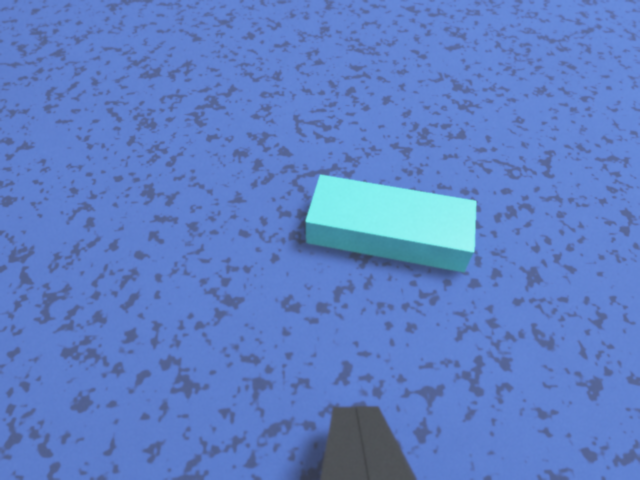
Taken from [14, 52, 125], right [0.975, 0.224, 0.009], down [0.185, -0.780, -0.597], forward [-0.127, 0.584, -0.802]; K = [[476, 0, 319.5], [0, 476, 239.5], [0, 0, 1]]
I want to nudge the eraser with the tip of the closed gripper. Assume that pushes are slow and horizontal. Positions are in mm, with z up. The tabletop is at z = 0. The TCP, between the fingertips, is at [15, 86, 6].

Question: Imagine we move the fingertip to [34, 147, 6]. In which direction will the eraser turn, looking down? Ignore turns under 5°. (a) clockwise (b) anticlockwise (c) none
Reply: b
